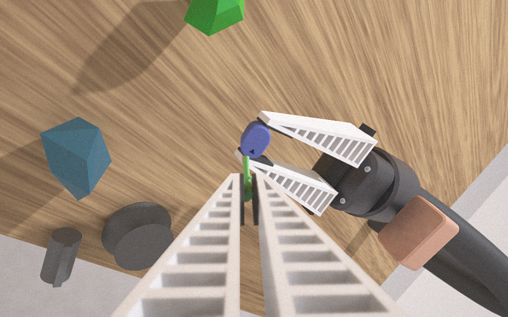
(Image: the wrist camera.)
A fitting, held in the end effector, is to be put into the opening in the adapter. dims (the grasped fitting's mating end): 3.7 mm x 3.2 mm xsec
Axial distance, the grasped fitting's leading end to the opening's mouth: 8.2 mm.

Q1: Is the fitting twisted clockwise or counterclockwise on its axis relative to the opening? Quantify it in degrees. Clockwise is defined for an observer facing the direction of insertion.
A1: Hard to tell from this view: probably between 32 degrees clockwise and 11 degrees counterclockwise. I'd look again from closer, or from another side.
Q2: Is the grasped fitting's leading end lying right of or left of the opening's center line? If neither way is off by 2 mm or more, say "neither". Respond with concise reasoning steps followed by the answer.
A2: Tip at [245, 156], opening at [252, 151]
Gap along the axis ≈ 8.2 mm
Pushed straight in, it lands at [245, 152]
Its miss has a component of 6.9 px left
Scale that way ≈ 1.57 px/mm
Offset = 6.9 / 1.57 = 4.4 mm
Answer: Left
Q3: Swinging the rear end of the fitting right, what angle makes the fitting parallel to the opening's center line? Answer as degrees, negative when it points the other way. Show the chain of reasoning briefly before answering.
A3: Tip at [245, 156]
50 mm back along its center line: [247, 192]
If it were straight, that would be at [247, 192]
The difference has a component of 0.2 px right
At about 2.16 px/mm, that's 0.2 / 2.16 = 0.1 mm
Its rear end leans asin(0.1 / 50) = 0° that way
Answer: 0
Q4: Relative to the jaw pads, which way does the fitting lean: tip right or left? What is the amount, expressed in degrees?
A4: 0 degrees
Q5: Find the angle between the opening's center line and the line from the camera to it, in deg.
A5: 19
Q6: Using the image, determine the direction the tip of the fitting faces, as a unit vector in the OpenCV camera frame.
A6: [-0.05, -0.34, 0.94]
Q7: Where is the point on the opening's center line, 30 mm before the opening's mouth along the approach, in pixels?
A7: [254, 169]
